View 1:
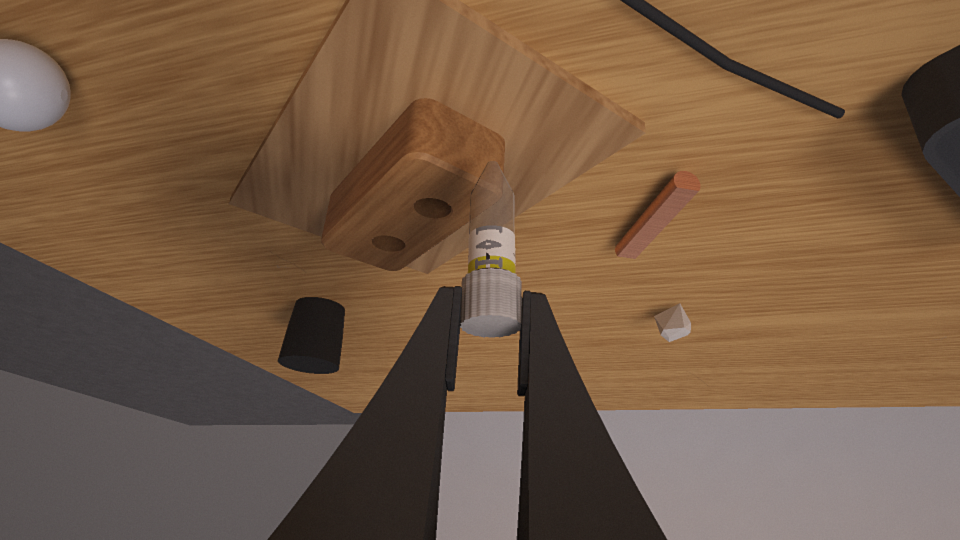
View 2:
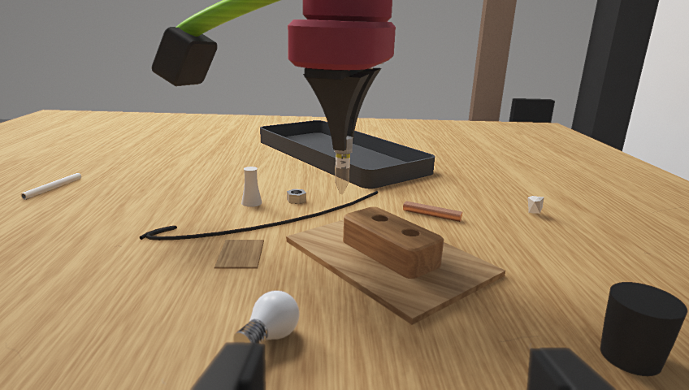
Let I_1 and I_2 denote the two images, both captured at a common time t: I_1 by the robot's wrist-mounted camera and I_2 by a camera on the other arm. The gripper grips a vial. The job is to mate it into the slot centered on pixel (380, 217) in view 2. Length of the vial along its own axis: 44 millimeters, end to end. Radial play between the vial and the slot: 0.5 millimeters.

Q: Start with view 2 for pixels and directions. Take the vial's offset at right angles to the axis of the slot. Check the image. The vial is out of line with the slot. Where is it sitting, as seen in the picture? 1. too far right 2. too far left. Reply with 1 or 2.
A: 2

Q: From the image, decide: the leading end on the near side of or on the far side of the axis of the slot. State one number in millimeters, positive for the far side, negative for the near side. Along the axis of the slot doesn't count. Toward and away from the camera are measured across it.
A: 25.3

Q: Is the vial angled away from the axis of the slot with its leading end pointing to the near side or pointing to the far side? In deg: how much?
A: Near side, 2.4 deg

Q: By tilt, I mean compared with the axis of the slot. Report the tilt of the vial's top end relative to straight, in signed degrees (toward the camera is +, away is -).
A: -2.4°

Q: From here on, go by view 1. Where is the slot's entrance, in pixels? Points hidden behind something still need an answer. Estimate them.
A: (432, 209)

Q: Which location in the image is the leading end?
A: (492, 164)

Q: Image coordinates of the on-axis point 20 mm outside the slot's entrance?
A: (425, 266)

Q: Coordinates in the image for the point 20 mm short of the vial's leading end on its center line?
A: (491, 232)

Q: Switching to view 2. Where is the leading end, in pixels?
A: (341, 193)

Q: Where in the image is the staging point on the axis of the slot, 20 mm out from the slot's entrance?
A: (382, 191)

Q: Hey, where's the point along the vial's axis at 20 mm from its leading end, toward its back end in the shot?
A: (342, 168)

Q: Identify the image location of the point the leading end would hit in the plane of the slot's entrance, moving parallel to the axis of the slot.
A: (341, 203)

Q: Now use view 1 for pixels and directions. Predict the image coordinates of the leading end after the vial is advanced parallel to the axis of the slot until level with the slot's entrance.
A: (493, 140)

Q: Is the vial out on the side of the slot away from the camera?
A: No

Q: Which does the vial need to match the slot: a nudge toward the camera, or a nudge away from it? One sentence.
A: It needs a nudge away from the camera.
